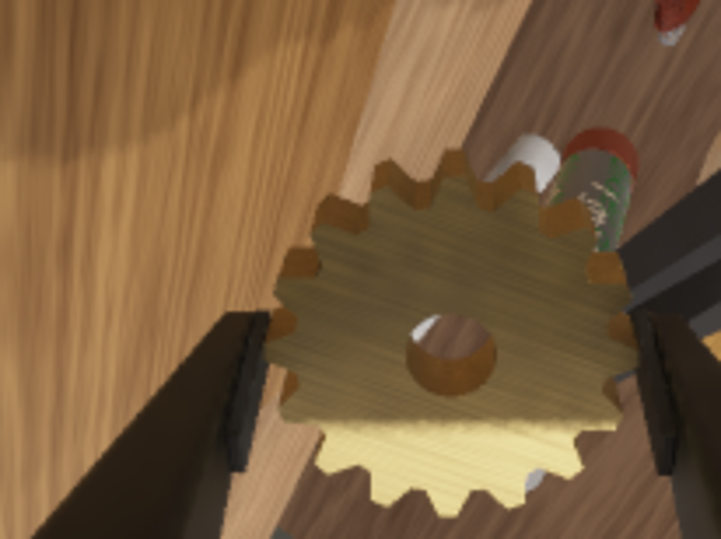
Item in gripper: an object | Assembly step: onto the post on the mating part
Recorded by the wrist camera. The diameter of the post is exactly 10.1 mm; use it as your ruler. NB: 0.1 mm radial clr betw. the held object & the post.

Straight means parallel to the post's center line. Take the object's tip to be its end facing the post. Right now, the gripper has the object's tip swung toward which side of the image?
Left

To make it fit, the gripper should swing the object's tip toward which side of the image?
Right

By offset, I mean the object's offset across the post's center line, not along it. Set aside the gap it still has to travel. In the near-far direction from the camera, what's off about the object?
It's too near the camera.

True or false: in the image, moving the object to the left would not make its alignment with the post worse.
False

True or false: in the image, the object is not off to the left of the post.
False

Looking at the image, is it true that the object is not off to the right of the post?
Yes

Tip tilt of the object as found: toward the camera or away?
As found, the tip is tilted 13° away from the camera.
